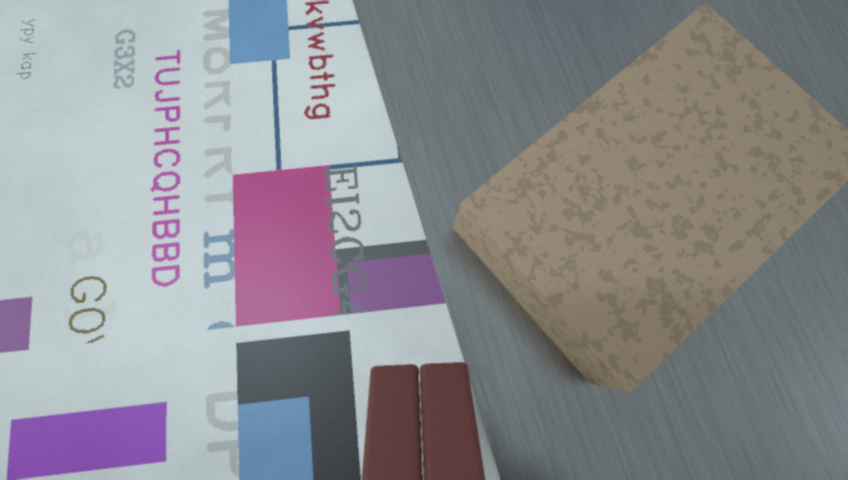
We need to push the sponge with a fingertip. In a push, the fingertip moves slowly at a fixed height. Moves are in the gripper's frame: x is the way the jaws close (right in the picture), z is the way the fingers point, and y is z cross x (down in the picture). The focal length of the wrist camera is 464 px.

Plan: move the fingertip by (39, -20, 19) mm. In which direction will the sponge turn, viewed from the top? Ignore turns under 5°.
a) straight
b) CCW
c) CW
a
